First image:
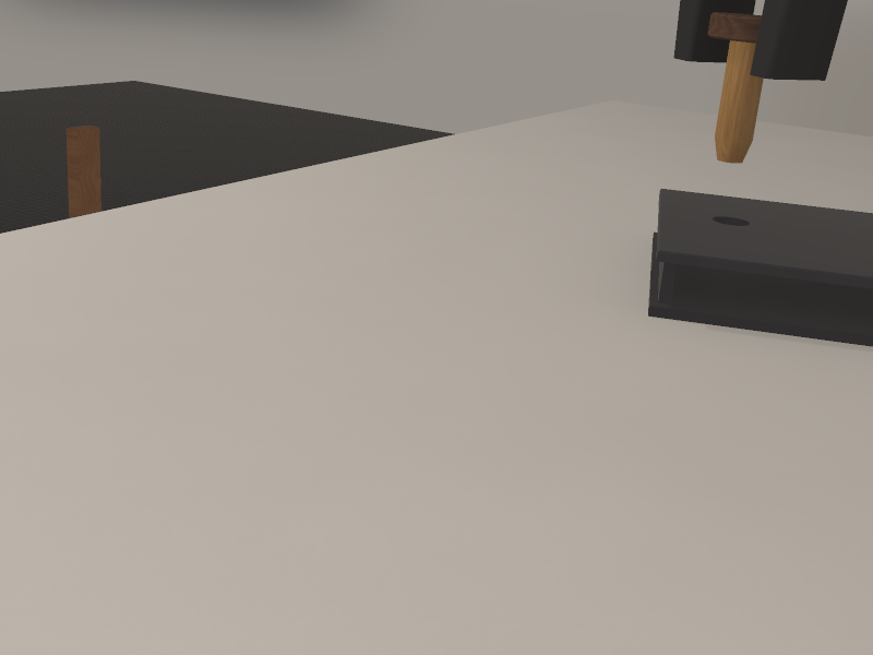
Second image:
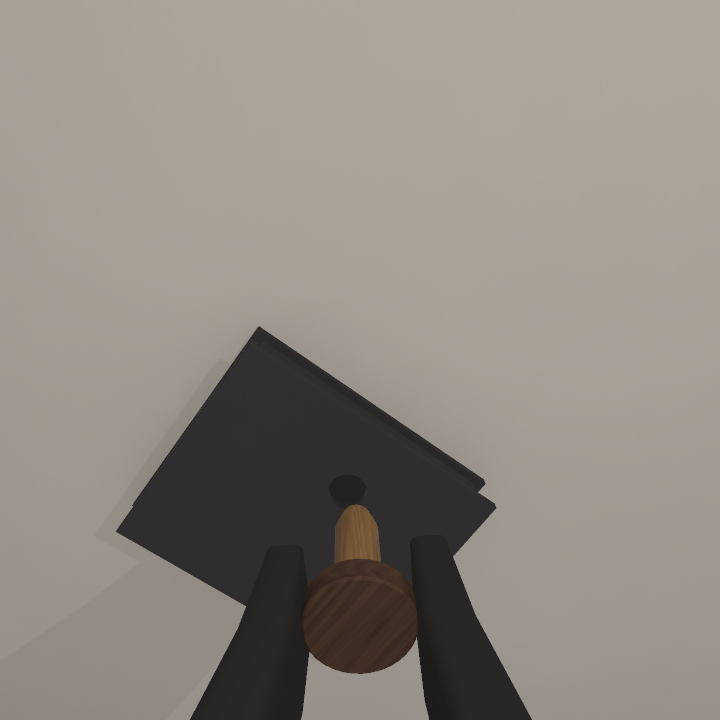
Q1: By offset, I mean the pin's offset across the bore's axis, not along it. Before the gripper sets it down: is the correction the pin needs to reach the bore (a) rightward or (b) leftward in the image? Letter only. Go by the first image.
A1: a
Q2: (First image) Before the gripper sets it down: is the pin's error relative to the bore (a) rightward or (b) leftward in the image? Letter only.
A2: b
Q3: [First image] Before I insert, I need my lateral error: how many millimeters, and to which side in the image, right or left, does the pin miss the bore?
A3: 3.0 mm, left
